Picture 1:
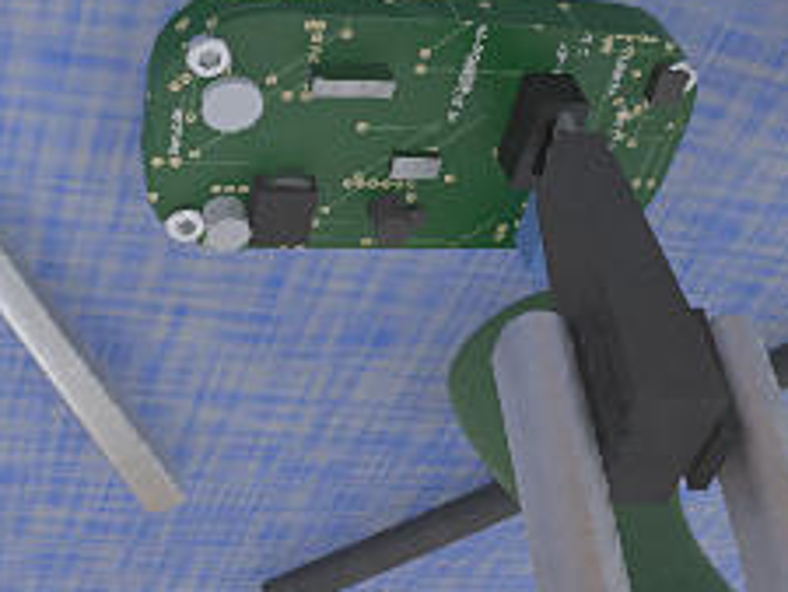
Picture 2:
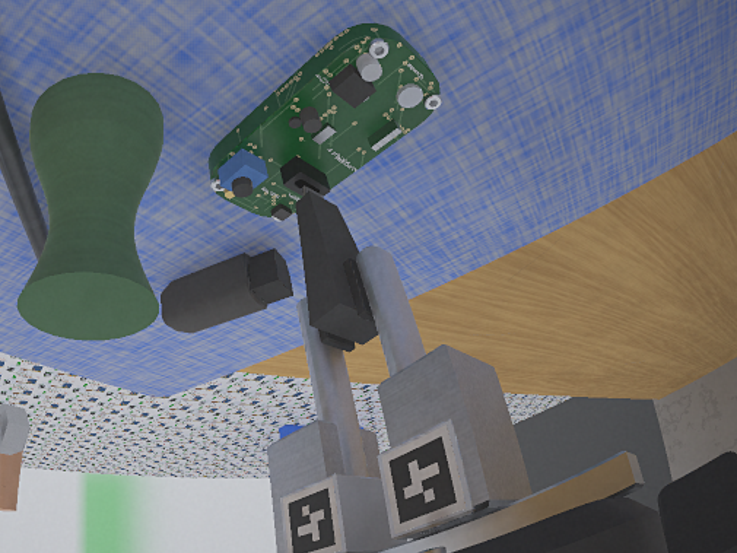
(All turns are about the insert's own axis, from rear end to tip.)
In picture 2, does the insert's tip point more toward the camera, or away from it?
Away
